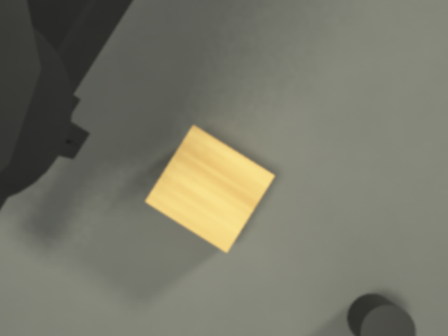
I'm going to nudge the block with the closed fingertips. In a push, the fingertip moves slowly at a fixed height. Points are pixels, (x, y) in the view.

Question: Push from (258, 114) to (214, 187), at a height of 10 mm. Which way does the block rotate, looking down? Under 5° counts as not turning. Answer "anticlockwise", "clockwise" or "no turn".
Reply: no turn
